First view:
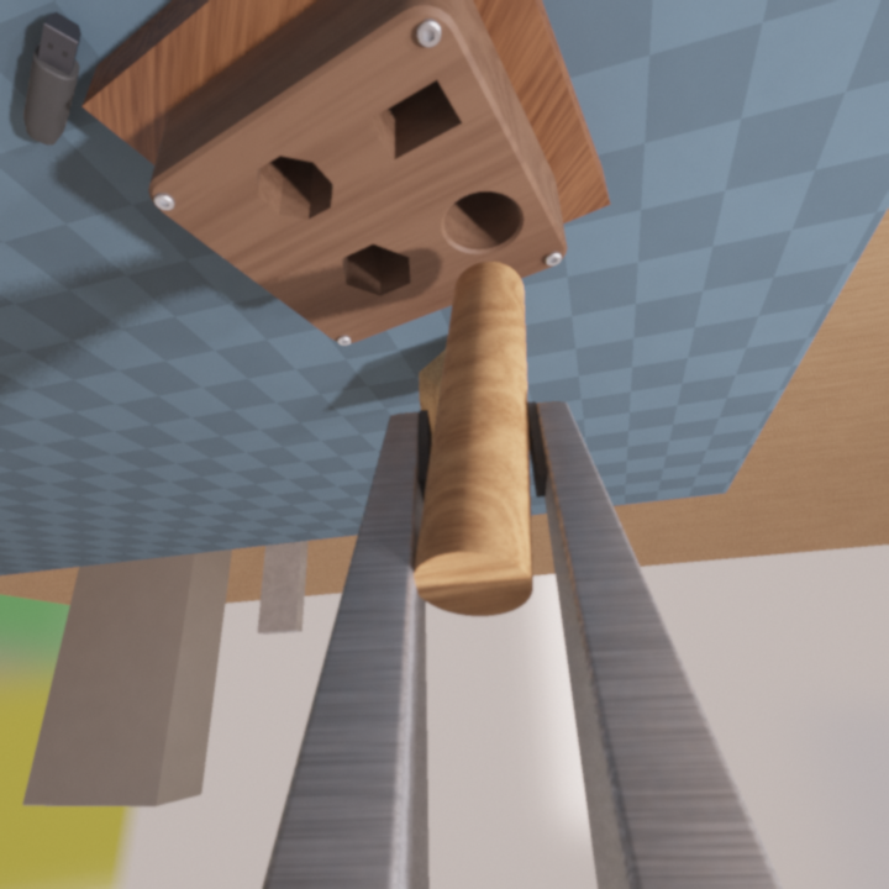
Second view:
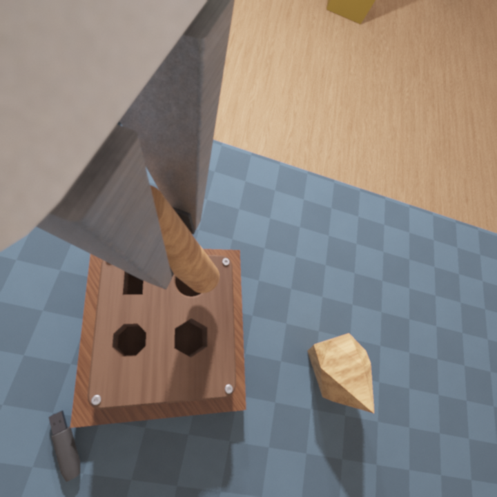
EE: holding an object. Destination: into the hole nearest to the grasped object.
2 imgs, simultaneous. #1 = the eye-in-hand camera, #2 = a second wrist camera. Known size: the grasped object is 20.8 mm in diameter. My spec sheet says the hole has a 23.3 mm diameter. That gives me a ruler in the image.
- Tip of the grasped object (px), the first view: (488, 293)
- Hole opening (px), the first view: (482, 224)
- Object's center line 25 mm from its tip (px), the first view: (486, 342)
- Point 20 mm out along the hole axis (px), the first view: (487, 276)
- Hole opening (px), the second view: (191, 280)
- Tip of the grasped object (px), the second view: (203, 277)
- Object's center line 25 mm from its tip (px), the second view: (193, 266)
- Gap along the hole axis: 21 mm
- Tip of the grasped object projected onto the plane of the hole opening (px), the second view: (200, 283)
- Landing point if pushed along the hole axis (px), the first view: (483, 239)
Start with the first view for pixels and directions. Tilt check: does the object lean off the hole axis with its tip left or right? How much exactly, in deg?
4° right
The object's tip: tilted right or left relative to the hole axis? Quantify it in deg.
4° right
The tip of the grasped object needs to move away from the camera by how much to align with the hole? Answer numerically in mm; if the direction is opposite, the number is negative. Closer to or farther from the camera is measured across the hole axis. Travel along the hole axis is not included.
-6
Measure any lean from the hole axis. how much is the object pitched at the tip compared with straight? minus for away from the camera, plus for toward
-21°
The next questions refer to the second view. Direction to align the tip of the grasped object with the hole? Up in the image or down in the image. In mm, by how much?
2 mm up
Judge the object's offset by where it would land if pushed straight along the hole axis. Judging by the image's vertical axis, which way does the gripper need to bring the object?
Up
